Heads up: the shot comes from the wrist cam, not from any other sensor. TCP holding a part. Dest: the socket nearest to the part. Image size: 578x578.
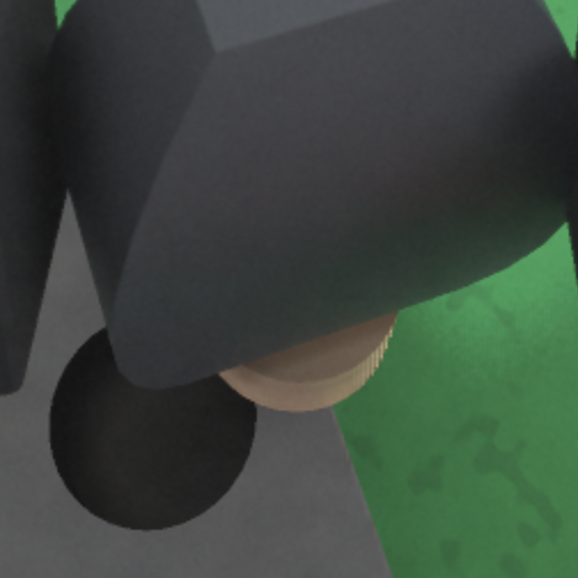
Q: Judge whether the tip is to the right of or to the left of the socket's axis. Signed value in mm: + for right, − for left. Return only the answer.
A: 11.5

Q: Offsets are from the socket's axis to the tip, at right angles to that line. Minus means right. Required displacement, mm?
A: 11.5 mm

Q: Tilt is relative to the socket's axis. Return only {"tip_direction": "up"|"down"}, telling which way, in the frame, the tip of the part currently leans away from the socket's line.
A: {"tip_direction": "down"}

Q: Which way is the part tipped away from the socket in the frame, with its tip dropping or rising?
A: dropping

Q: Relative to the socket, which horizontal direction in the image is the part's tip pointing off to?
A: Left

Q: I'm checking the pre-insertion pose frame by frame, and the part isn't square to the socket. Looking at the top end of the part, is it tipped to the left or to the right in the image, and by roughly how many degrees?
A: To the right, about 5°

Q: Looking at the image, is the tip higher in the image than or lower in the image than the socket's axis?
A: higher

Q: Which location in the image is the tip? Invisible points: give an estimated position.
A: [295, 314]

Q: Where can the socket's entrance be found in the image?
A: [152, 416]

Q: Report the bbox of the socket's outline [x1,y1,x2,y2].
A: [49, 311, 256, 530]

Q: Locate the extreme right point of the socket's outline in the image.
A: [256, 415]

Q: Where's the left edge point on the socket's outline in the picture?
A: [49, 417]

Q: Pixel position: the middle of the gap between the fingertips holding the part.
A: [315, 44]

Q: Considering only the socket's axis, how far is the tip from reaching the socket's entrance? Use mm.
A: Can't tell exactly when looking along the axis: roughly 0 to 3 mm. A look from the side would help.

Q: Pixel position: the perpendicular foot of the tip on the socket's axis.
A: [150, 414]

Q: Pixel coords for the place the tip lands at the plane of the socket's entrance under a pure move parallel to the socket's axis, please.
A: [295, 316]

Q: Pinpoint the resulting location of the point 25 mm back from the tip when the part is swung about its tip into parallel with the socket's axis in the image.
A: [272, 214]
